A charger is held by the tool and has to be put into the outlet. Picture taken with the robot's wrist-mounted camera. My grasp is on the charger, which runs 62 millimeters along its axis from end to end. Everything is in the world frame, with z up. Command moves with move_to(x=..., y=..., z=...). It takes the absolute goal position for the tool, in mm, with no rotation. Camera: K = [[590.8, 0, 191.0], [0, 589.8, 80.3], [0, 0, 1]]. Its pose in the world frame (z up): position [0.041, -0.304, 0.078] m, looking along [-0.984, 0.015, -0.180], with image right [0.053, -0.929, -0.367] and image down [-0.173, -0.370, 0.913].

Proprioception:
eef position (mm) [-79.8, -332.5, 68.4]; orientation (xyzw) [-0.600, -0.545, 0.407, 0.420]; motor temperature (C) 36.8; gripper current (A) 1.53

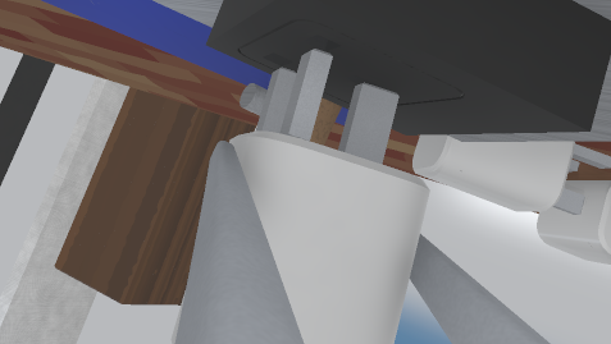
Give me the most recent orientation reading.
[-0.600, -0.545, 0.407, 0.420]
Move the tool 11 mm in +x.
move_to(x=-68.8, y=-332.5, z=68.4)
